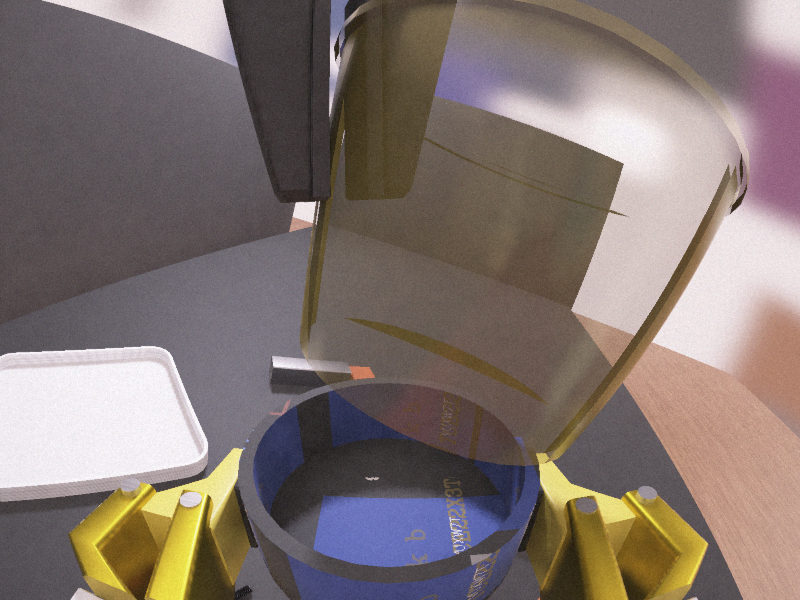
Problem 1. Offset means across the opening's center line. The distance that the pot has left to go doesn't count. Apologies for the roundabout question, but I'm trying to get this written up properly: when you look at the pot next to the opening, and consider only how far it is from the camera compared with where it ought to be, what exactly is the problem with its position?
It's too close to the camera
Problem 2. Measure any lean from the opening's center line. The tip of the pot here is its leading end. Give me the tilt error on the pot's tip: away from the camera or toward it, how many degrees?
Toward the camera, 10°
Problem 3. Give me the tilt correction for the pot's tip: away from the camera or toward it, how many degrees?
Away from the camera, 10°
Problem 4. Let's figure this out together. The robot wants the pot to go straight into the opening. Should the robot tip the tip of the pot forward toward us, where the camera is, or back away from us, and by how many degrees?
Back away from us, 10 degrees.
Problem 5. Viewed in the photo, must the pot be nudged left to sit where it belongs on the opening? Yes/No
Yes
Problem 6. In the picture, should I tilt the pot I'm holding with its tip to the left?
No
